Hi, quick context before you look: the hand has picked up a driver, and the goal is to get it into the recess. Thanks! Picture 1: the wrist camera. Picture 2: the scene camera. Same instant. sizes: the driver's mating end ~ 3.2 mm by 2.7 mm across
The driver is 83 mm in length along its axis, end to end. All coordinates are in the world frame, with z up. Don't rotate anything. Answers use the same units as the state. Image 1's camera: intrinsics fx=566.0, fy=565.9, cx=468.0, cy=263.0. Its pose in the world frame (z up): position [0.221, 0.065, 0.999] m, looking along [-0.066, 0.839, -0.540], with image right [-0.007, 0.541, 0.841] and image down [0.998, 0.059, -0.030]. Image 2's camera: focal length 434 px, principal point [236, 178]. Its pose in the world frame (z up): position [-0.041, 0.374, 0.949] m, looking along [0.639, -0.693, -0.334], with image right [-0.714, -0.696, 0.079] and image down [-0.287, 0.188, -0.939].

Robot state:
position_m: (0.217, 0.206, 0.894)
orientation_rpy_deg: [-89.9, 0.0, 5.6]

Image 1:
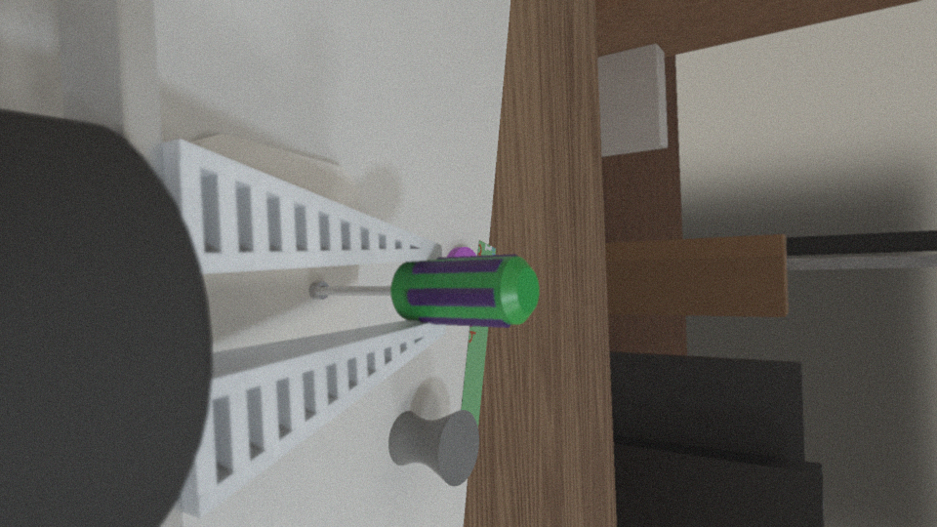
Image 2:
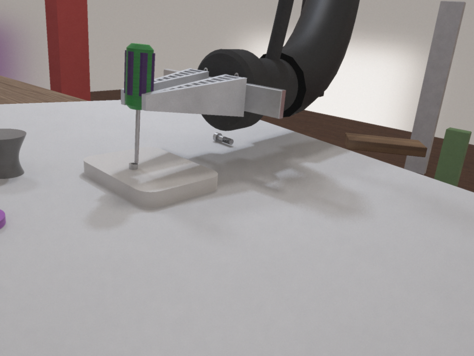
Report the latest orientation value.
[-89.9, 0.0, 5.6]
